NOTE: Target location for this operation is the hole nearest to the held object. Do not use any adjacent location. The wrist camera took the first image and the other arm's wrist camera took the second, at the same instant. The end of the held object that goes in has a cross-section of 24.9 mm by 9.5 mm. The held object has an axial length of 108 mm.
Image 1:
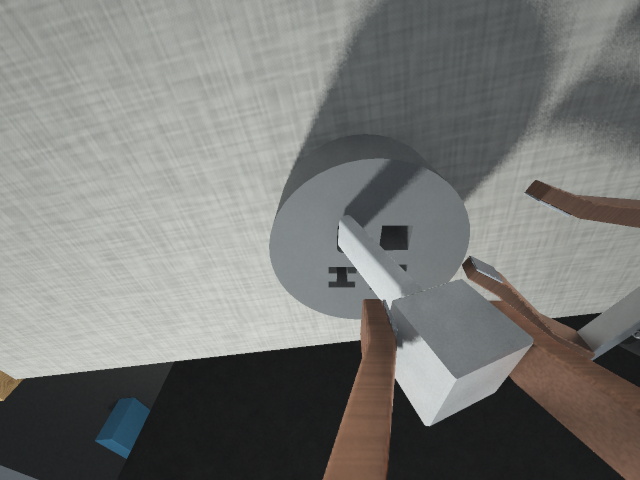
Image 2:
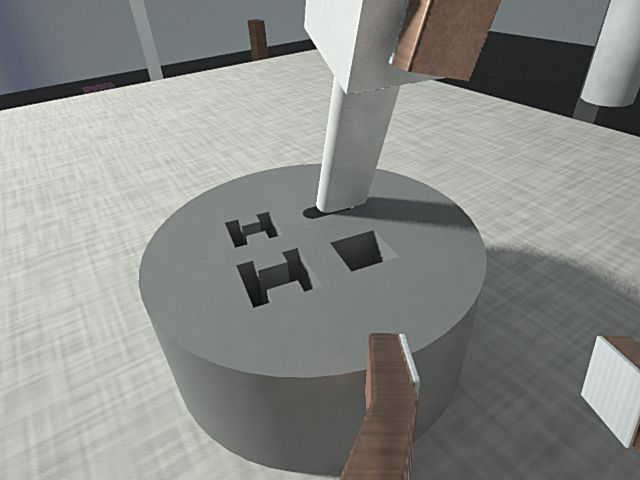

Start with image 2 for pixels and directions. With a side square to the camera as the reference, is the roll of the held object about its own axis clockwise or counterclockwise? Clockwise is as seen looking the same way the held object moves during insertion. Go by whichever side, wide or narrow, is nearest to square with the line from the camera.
counterclockwise
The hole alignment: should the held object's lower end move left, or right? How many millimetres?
left, 6.2 mm
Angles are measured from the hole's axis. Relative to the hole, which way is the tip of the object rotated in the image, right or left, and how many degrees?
Left, 8 degrees
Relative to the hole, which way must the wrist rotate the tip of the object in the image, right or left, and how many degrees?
Right, 8 degrees
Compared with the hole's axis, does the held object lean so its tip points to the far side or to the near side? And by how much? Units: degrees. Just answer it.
far side, 20°
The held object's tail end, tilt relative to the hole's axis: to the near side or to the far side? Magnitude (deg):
near side, 20°
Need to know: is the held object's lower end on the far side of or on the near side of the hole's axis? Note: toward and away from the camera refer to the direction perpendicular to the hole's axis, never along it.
far side
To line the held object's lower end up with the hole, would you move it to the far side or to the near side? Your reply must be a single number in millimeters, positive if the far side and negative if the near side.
-3.1
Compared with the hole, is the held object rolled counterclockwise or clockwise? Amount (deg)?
clockwise, 1°
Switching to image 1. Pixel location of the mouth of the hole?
[344, 238]
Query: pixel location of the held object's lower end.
[344, 231]
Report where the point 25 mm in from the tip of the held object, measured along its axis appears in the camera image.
[362, 252]
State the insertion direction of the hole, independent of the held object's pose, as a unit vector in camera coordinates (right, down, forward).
[0.01, -0.57, 0.82]
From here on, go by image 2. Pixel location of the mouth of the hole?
[328, 208]
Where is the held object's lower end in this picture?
[341, 201]
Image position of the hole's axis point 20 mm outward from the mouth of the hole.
[327, 169]
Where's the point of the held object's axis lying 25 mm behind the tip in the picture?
[350, 164]
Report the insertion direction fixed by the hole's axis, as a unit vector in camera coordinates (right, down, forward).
[0.05, 0.81, 0.59]
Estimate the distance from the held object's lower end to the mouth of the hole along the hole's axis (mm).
1.6 mm
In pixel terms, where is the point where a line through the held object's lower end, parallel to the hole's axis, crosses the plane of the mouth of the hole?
[341, 204]
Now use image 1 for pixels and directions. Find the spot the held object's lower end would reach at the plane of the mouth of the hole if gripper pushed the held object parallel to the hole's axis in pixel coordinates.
[344, 229]
